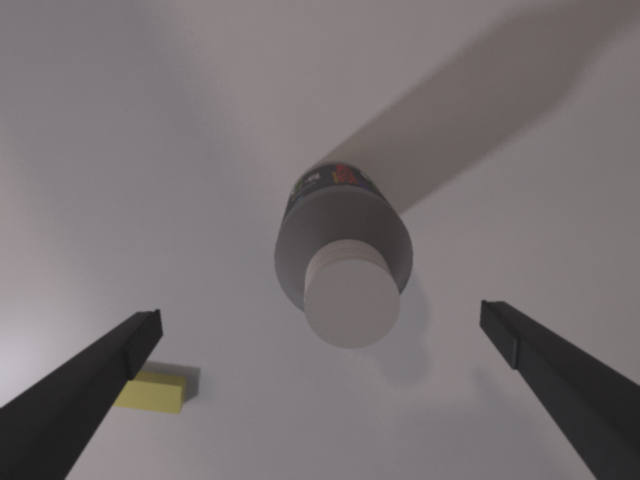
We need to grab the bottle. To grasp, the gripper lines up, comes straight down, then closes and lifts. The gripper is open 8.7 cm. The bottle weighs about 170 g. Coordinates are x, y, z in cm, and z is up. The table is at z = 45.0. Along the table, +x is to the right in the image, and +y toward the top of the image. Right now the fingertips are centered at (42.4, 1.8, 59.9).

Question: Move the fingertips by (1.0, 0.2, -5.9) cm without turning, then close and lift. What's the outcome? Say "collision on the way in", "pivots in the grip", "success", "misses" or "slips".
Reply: success

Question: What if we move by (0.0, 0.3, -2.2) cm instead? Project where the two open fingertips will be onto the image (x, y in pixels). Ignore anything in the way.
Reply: (183, 283) and (458, 275)

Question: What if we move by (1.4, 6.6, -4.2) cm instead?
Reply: (226, 76) and (497, 68)

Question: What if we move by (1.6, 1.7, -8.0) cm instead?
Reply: (253, 204) and (457, 198)

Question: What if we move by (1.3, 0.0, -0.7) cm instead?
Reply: (215, 312) and (517, 304)

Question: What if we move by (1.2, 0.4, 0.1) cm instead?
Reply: (203, 309) and (526, 299)

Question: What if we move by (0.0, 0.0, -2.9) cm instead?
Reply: (189, 283) and (450, 276)
